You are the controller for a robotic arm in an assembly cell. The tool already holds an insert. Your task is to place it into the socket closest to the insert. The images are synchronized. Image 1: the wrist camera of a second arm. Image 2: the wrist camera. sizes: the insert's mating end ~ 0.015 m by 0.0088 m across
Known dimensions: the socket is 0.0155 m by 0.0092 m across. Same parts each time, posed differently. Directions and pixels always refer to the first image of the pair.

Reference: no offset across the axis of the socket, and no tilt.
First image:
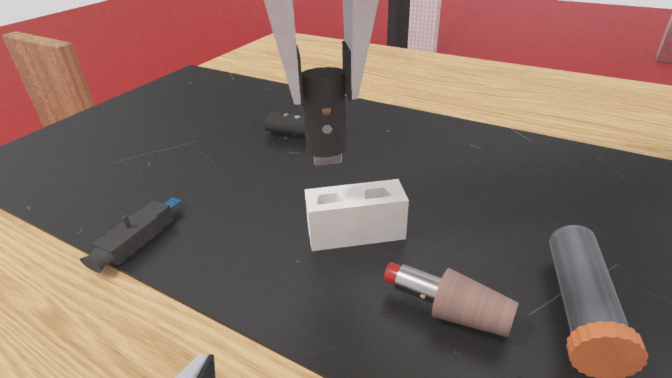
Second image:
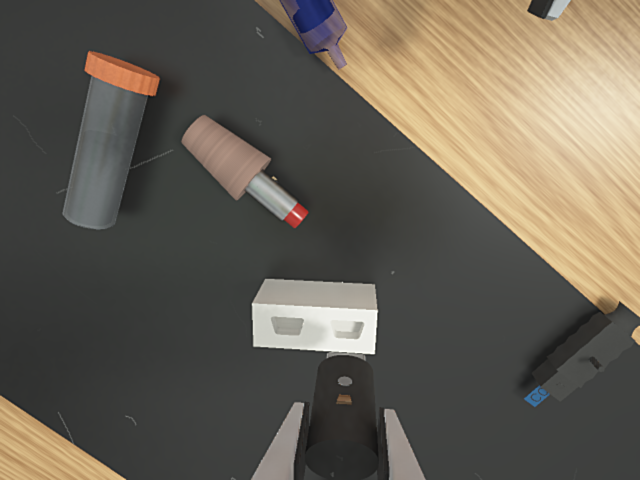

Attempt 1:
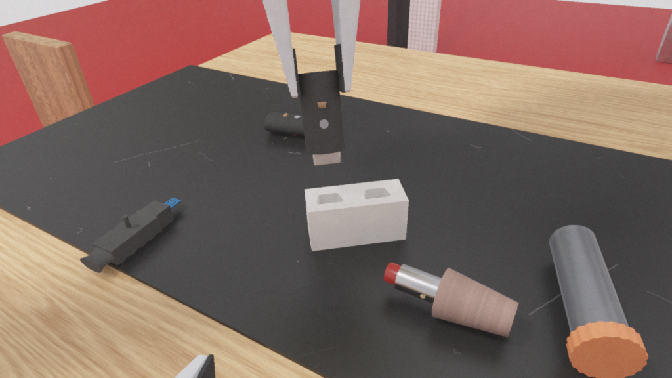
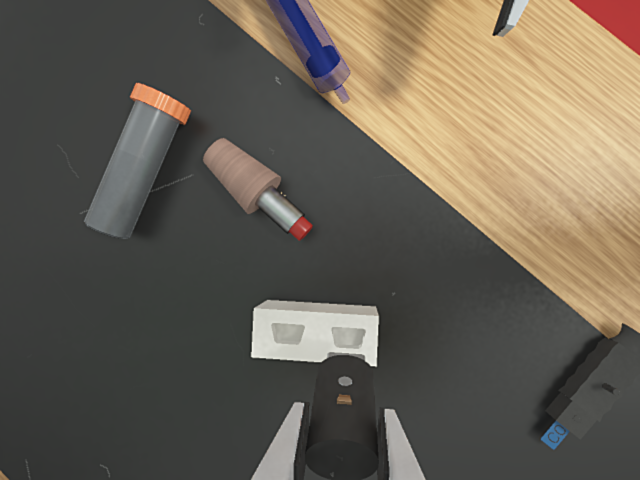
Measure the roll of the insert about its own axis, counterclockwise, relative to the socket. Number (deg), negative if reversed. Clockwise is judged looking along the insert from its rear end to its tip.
0
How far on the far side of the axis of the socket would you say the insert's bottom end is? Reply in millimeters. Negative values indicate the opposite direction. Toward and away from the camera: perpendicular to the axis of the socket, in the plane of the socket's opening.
5.0
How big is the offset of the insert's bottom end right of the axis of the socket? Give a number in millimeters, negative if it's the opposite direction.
-0.2

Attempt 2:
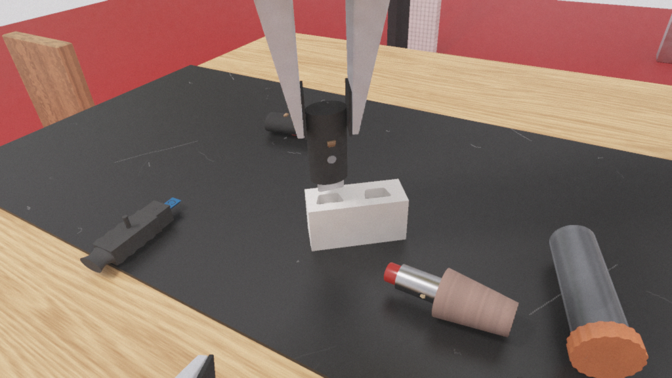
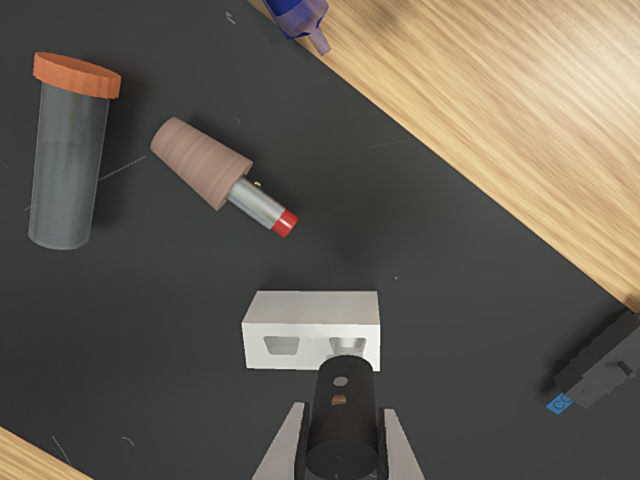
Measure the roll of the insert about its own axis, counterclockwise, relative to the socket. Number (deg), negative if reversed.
8
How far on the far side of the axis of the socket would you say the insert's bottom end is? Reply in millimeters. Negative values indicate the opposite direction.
2.0
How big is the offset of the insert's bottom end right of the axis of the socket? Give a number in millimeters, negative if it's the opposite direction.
0.5
